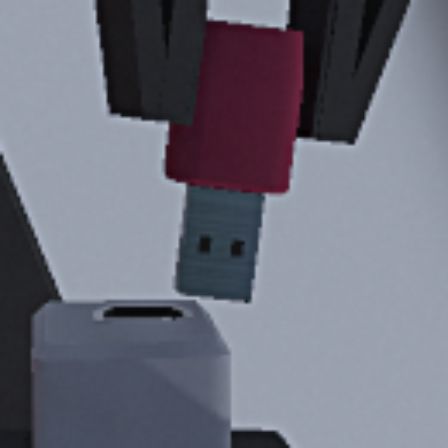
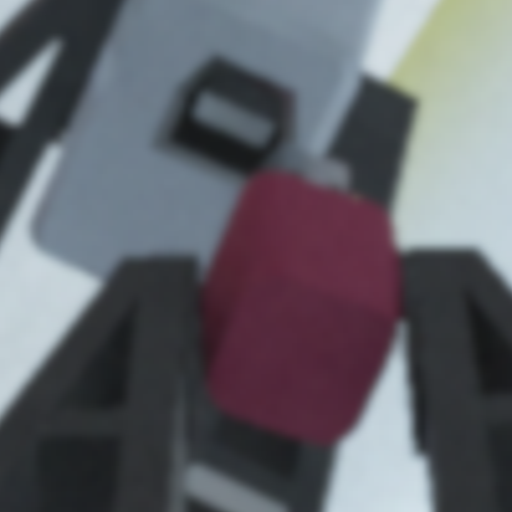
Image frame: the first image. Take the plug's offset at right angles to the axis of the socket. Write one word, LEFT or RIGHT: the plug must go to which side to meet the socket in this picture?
LEFT

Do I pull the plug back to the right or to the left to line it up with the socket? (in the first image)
left

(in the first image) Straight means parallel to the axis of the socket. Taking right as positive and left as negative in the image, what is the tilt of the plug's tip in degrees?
-7.9°

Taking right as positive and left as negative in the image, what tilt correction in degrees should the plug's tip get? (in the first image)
7.9°

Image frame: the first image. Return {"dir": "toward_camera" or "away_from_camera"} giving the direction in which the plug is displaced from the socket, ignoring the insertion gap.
{"dir": "toward_camera"}

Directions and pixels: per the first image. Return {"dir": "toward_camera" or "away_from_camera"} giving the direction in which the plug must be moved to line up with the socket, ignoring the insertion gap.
{"dir": "away_from_camera"}

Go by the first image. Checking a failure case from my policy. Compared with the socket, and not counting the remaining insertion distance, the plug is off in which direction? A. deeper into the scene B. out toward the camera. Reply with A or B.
B

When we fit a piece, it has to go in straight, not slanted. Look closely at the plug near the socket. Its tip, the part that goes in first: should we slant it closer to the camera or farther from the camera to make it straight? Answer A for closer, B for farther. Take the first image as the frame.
B

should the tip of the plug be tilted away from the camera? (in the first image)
yes

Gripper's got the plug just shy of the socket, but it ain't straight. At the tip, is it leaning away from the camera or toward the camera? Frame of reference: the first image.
Toward
